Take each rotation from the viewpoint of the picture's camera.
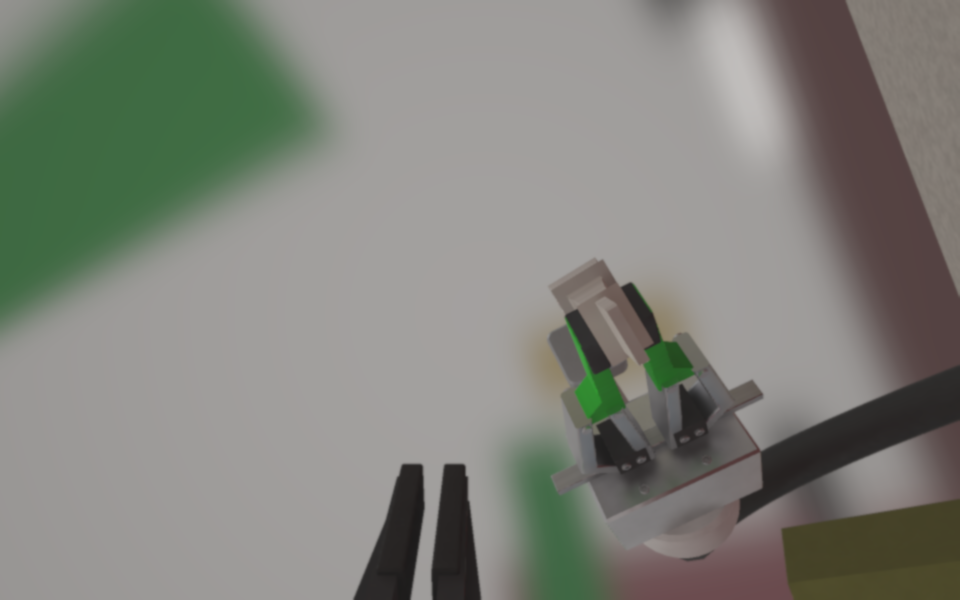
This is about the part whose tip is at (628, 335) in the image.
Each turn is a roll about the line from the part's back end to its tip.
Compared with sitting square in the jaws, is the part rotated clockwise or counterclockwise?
Counterclockwise
